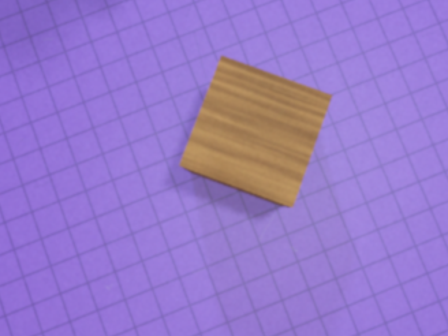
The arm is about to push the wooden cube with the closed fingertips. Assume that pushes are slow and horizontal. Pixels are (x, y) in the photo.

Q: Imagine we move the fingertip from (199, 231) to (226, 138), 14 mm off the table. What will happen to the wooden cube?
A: It slides, and turns clockwise by about 40° (seen from above).
